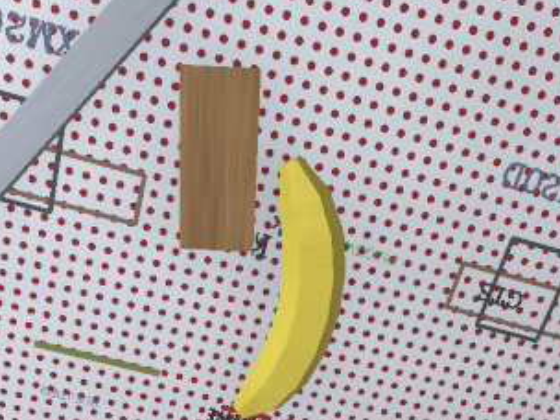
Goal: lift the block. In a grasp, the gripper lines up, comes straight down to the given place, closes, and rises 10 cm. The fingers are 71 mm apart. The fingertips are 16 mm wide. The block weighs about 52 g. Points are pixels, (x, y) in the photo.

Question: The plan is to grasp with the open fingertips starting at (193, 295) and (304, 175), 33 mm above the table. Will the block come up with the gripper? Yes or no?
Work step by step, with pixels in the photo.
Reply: Way in: clear.
The fingers overlap it by 5 mm from their tips.
They meet a corner or a slope.
That's too steep for friction to hold.
Answer: No
